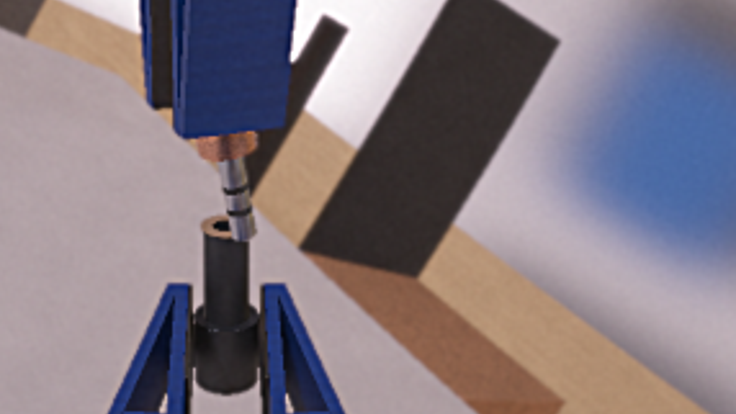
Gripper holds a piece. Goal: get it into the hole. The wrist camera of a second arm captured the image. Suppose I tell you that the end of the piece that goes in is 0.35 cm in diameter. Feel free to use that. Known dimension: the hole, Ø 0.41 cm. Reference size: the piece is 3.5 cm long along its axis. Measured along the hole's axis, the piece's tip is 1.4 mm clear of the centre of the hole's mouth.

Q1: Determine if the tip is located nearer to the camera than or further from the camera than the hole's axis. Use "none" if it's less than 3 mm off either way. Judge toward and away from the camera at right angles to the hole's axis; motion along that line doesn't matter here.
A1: nearer
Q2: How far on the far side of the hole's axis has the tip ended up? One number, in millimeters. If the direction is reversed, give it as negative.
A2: -6
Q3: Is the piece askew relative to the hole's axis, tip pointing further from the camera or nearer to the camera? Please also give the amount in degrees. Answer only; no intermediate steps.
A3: further, 4.7°
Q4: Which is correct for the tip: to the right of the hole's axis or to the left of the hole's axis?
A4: right
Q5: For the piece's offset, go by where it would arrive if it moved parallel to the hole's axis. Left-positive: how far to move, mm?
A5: 3 mm
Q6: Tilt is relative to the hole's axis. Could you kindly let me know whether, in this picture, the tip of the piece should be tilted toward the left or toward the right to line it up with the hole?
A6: The tip should be tilted toward the left.
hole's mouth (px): [226, 225]
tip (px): [245, 236]
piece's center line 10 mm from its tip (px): [232, 173]
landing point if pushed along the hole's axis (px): [245, 245]
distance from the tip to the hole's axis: 7 mm
